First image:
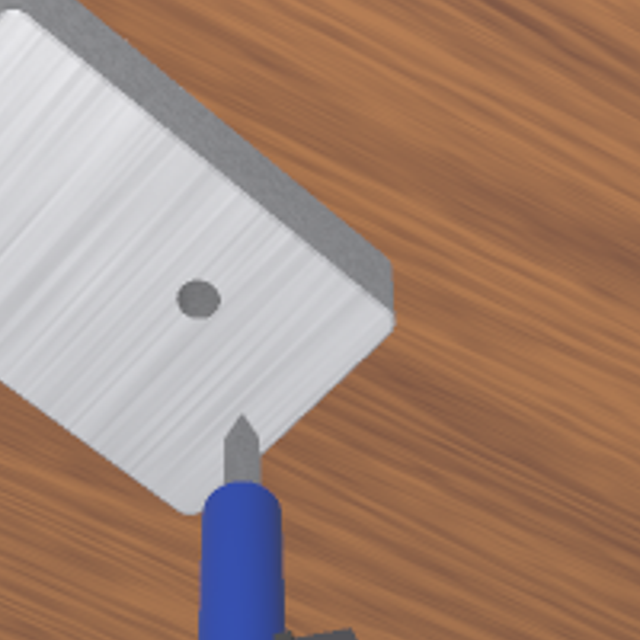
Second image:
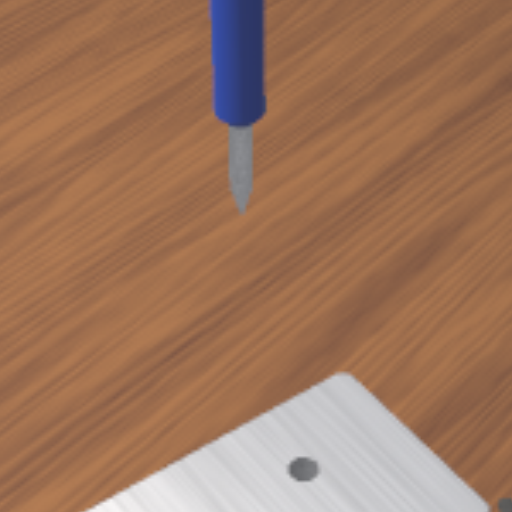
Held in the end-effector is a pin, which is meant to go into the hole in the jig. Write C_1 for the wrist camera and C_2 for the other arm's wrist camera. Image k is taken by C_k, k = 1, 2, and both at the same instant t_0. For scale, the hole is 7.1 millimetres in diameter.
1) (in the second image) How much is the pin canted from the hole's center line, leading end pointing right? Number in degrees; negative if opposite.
+1.2
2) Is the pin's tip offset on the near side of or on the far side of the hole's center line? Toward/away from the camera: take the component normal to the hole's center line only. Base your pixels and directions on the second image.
far side
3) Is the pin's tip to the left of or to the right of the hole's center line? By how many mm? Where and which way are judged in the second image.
left, 15 mm
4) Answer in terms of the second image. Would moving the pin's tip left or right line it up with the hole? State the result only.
right
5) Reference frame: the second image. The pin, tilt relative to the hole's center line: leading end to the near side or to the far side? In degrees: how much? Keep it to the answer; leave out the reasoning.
near side, 2.7 degrees
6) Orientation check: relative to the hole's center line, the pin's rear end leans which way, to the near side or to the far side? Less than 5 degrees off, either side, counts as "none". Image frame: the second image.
none
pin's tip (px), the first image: [242, 416]
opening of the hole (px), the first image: [198, 299]
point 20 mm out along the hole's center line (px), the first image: [190, 360]
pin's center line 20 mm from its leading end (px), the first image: [242, 498]
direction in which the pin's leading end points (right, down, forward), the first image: [0.01, -0.52, 0.85]
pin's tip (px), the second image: [242, 213]
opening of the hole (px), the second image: [303, 469]
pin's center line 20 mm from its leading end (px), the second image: [240, 127]
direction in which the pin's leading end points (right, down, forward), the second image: [-0.04, 0.70, 0.72]
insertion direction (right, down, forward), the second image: [-0.06, 0.66, 0.75]
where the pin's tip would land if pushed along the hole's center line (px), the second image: [241, 424]
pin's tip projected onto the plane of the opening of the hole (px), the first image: [258, 206]
